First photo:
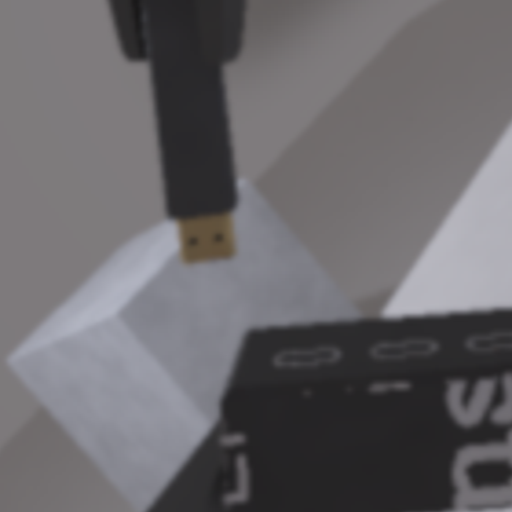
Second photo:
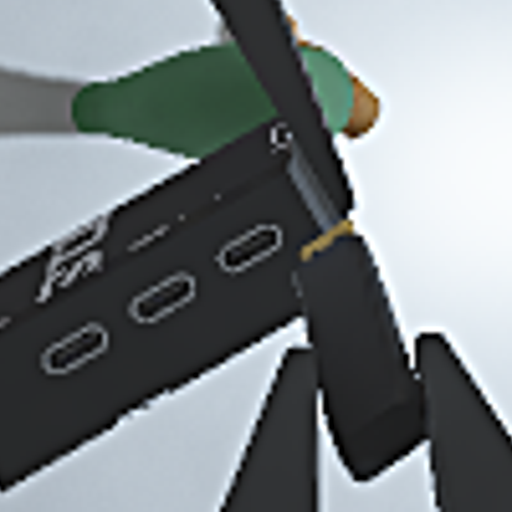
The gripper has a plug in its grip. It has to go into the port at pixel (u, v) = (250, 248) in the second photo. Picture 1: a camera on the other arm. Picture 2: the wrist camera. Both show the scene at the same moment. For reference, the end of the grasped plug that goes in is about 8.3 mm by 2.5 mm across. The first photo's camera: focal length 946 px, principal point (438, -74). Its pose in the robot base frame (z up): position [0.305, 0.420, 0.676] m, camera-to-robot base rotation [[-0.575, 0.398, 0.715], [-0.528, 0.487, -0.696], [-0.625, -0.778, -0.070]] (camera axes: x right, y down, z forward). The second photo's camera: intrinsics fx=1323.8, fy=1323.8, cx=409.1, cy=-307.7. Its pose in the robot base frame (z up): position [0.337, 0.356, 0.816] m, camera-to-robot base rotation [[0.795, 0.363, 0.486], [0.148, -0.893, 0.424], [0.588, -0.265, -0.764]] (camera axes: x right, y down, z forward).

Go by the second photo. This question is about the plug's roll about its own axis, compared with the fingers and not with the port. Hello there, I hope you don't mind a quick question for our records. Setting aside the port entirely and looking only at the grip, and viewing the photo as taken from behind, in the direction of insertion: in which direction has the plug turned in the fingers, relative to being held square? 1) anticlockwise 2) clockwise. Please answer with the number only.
1
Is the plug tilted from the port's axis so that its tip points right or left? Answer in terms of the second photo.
left
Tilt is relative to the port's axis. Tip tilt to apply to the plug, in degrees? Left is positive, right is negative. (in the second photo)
-4°
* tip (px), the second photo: (327, 241)
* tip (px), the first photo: (209, 259)
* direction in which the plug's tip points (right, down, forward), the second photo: [-0.19, -0.05, 0.98]
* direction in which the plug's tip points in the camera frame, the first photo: [0.12, 0.99, -0.03]
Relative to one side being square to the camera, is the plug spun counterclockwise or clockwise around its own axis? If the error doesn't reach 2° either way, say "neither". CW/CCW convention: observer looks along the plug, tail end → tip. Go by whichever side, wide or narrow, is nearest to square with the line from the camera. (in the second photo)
counterclockwise
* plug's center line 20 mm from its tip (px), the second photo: (348, 315)
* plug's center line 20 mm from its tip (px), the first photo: (193, 125)
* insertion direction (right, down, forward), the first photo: [0.06, 1.00, 0.00]
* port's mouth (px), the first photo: (307, 357)
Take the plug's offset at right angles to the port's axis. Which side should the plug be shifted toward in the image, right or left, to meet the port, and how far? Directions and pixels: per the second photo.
Left, 11.0 mm
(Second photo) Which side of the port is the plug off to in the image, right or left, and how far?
Right, 11.0 mm
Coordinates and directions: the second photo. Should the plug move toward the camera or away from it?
away
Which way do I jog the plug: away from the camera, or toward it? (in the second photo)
away
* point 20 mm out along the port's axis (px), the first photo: (299, 226)
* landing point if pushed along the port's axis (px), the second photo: (320, 189)
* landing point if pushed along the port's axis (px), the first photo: (216, 372)
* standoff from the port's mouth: 16.8 mm
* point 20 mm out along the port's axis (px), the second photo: (250, 318)
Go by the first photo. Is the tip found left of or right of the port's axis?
left
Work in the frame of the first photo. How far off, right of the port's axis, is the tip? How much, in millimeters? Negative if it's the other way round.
-13.5
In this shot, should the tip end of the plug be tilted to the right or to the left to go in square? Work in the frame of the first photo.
It should be tilted to the left.
